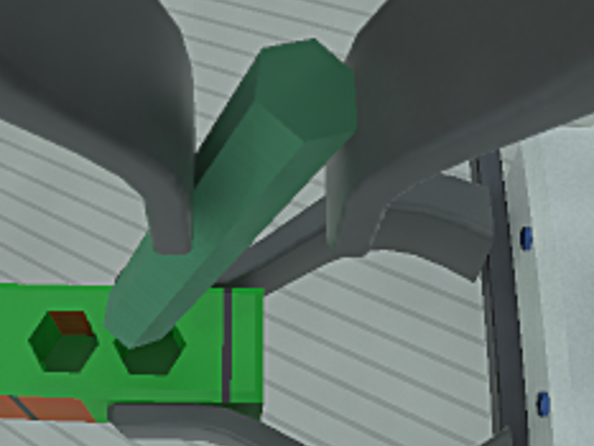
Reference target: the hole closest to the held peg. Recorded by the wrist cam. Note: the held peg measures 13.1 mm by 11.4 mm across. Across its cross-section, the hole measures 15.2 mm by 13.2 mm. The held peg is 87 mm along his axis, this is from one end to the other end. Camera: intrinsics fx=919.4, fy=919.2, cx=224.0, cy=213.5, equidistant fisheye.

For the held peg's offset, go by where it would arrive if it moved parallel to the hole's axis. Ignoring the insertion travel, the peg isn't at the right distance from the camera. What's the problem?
It's too far from the camera.
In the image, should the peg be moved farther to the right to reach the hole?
Yes
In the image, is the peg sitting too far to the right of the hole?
No
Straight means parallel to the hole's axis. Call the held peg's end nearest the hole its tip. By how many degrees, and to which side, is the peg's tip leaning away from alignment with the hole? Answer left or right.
16.0 degrees, left
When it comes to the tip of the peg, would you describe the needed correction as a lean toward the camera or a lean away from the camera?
Toward
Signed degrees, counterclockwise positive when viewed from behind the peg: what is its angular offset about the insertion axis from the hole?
+23.4
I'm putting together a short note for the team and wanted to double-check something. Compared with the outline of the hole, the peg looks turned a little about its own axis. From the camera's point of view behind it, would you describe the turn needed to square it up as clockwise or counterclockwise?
Clockwise
